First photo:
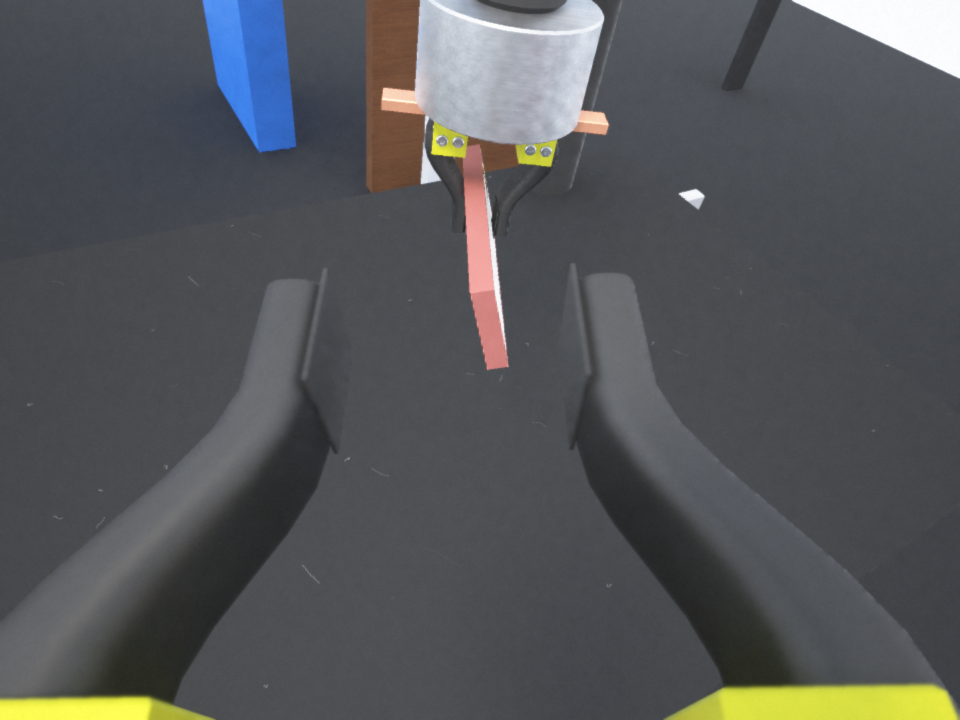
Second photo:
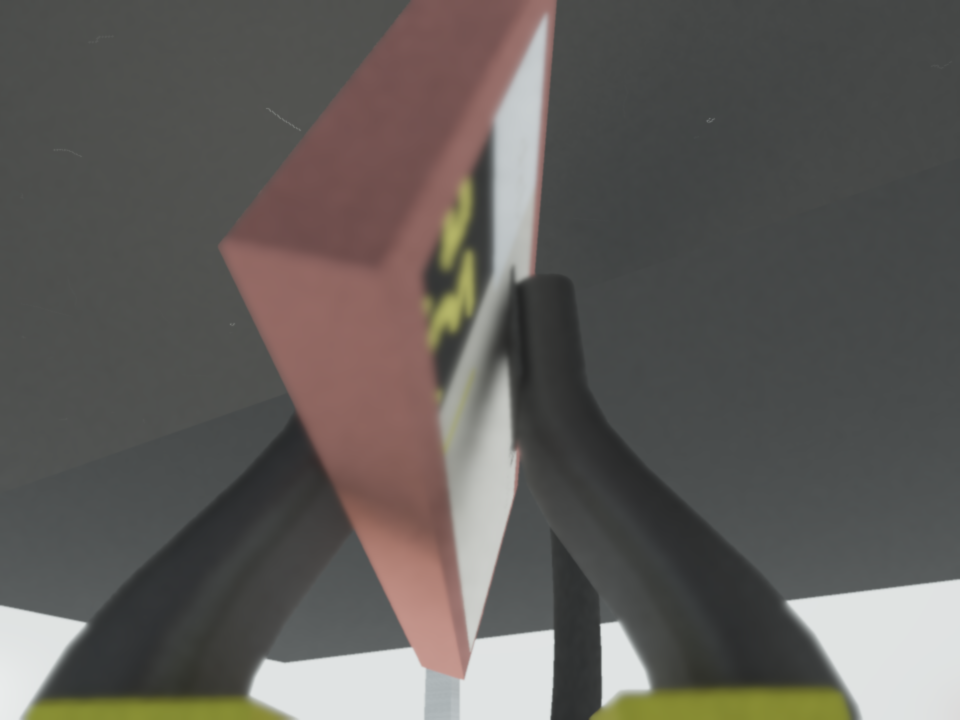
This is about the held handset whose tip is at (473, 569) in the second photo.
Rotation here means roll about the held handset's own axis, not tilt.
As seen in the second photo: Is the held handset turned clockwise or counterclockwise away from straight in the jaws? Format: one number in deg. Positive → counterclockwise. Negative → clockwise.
-17

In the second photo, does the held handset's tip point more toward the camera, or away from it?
away

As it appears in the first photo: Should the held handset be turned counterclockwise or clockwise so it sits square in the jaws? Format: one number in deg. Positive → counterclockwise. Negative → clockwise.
-17

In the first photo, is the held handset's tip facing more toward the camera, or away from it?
toward

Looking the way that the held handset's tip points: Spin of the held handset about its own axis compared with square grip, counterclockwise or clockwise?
clockwise

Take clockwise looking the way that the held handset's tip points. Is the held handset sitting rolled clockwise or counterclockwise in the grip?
clockwise
